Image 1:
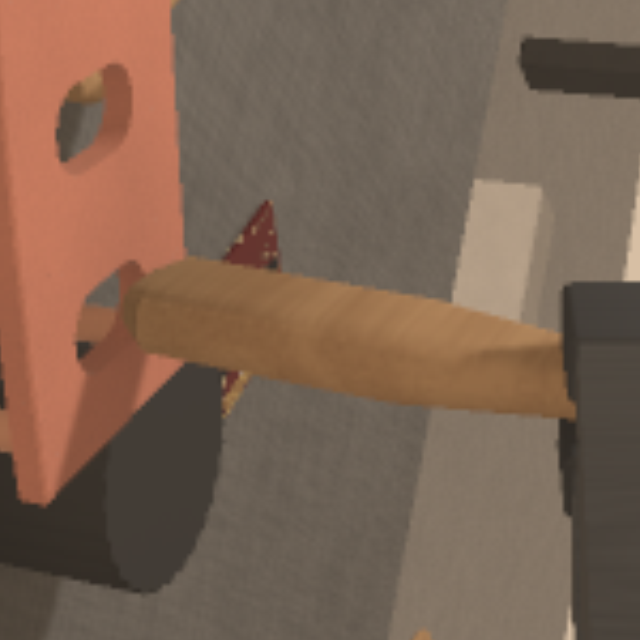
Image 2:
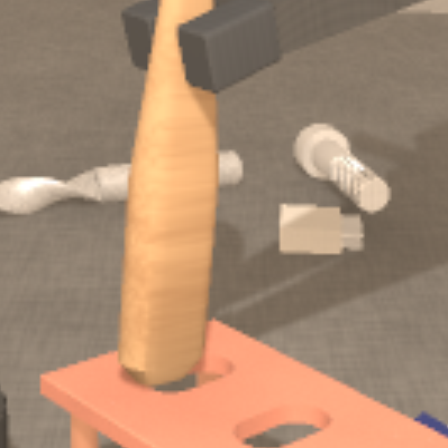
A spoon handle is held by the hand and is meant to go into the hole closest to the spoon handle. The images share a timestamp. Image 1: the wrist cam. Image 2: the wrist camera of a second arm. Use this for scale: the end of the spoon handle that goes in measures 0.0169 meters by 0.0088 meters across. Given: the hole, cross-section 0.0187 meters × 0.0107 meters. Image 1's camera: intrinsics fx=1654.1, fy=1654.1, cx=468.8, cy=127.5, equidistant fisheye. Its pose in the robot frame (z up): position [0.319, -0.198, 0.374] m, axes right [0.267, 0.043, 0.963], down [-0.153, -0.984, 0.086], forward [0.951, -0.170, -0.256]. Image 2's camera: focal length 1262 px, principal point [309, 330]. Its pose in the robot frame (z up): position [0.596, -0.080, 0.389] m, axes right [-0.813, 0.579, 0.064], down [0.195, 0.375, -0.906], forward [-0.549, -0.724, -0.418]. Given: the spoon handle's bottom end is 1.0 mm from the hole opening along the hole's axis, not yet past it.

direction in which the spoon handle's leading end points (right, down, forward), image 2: [-0.11, 0.93, 0.35]
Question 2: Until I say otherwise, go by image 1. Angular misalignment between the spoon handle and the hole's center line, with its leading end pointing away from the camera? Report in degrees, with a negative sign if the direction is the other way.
3.5
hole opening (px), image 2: [187, 372]
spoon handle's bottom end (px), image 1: [142, 298]
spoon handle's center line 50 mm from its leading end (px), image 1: [529, 371]
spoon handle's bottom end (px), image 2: [160, 376]
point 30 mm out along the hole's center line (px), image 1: [346, 349]
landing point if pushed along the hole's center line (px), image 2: [159, 381]
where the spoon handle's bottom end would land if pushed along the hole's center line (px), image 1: [135, 297]
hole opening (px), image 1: [112, 316]
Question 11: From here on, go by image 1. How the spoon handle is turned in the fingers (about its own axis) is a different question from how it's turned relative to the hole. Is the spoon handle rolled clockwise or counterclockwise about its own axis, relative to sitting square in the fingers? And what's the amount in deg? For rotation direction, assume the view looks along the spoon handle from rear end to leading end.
0.0°
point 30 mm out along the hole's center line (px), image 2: [192, 217]
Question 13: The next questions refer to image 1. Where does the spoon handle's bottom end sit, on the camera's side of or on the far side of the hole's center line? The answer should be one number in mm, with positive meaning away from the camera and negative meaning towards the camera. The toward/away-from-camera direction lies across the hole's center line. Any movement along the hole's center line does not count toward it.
5.7
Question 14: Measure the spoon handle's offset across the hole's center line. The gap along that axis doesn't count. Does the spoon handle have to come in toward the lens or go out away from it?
in
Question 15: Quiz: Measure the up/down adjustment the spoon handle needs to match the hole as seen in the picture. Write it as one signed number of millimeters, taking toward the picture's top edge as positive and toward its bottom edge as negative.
-2.8 mm
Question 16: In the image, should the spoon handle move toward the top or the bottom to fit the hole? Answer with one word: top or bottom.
bottom
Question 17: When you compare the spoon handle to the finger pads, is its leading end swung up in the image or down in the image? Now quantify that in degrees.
up, 1.0°
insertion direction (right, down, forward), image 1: [-0.96, -0.09, 0.26]
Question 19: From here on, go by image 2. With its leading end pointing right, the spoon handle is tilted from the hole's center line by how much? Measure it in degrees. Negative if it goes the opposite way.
-2.8
